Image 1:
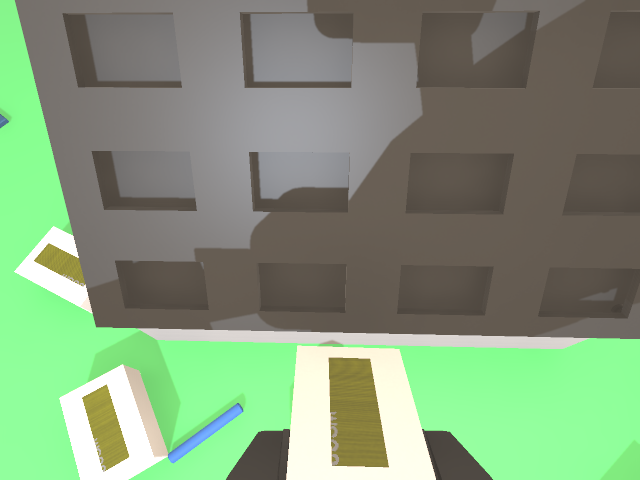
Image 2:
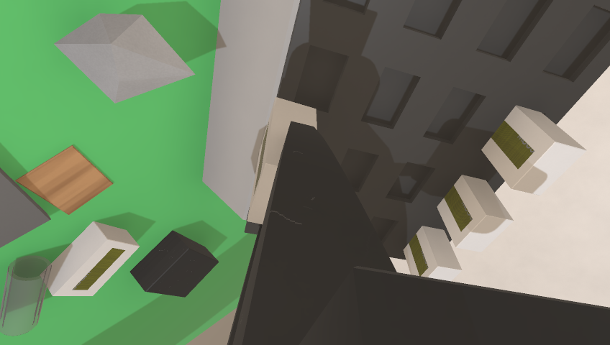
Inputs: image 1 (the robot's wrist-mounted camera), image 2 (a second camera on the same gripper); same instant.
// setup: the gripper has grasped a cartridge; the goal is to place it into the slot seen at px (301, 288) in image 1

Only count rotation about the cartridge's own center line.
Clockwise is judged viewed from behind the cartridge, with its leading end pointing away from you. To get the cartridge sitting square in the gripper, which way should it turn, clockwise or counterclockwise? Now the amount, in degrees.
counterclockwise, 2.2 deg

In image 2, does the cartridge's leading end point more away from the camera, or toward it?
away

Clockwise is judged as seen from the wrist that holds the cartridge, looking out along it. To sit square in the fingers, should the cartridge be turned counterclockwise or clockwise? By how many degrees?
counterclockwise, 2.2 deg

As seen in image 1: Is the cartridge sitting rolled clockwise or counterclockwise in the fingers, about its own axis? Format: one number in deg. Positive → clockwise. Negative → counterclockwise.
2.2
